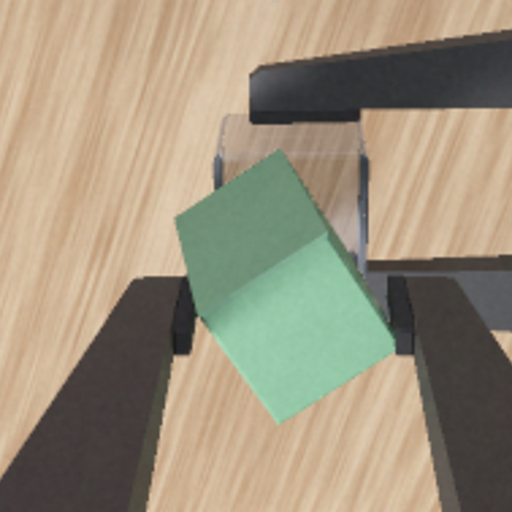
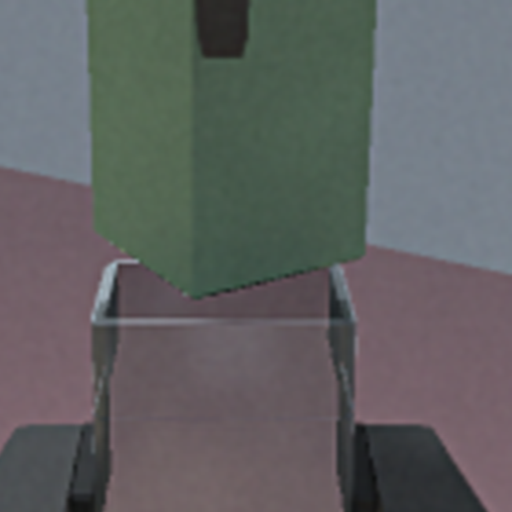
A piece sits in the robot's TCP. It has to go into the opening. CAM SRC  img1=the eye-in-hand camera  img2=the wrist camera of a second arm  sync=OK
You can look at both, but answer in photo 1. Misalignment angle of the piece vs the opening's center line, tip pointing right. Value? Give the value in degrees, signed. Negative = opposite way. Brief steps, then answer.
Tip at [259, 231]
30 mm back along its center line: [290, 304]
If it were straight, that would be at [254, 306]
The difference has a component of 35.9 px right
At about 7.24 px/mm, that's 35.9 / 7.24 = 5.0 mm
Its rear end leans asin(5.0 / 30) = 10° that way, so its tip points left
Final answer: -10
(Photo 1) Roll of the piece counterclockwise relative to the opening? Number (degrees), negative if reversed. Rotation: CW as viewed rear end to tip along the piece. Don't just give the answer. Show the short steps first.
Across its tip, its midline runs from [210, 262] to [309, 198]
Matched to the opening, that would run from [201, 234] to [317, 227]
So it's rolled about 32° counterclockwise
Final answer: 32
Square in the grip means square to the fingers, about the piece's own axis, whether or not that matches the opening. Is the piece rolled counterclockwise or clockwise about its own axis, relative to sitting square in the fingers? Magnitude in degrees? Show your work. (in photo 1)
Across its tip, its midline runs from [210, 262] to [309, 198]
Square in the fingers, that would run from [201, 234] to [317, 227]
So it's rolled about 32° counterclockwise
Final answer: 32° counterclockwise
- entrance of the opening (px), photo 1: [291, 226]
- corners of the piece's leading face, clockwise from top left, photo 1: [178, 217], [278, 152], [339, 244], [242, 306]
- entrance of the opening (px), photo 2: [223, 288]
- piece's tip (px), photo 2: [226, 248]
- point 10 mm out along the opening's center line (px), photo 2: [223, 189]
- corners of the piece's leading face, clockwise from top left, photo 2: [101, 236], [255, 202], [356, 260], [194, 300]
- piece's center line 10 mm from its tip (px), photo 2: [227, 154]
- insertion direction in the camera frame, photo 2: [0.01, 0.95, 0.31]
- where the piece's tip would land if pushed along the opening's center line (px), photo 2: [226, 276]
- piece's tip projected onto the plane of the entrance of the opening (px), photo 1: [260, 224]
